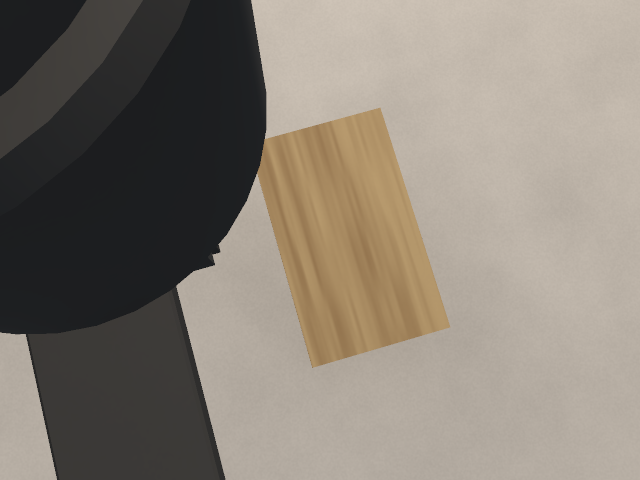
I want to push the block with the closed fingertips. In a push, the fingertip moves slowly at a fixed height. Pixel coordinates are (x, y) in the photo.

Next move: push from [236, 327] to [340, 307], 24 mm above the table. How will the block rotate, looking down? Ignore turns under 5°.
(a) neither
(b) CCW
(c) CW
b
